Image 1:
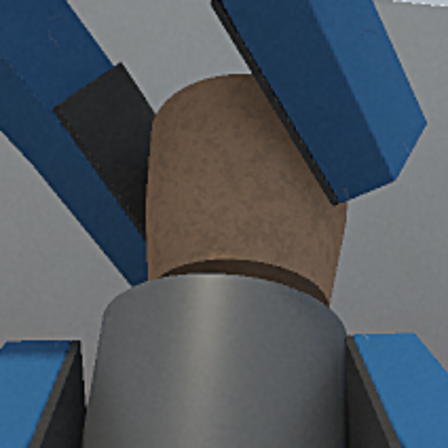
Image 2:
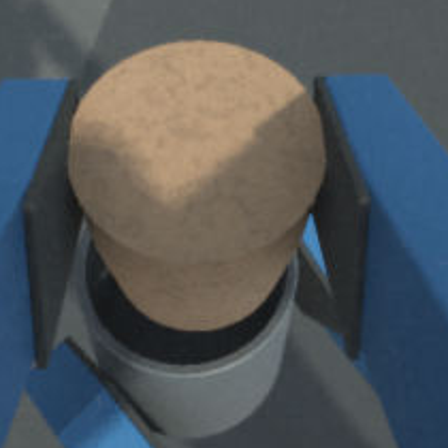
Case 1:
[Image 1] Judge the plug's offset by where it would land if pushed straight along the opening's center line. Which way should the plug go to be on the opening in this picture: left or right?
left
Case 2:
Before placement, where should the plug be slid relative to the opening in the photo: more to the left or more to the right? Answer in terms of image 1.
It should be slid more to the left.
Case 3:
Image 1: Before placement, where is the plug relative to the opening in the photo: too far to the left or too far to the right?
It's too far to the right.
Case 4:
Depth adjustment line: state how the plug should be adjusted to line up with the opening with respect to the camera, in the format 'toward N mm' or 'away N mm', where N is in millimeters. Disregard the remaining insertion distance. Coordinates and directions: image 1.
away 1 mm
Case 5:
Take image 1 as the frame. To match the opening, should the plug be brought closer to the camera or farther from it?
Farther
